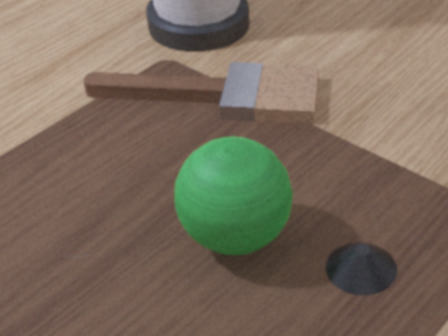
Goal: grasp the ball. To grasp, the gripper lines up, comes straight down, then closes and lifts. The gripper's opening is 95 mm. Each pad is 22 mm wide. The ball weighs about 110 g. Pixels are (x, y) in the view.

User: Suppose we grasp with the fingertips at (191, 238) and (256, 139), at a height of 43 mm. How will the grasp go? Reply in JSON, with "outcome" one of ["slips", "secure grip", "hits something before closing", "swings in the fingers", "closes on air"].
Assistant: {"outcome": "secure grip"}
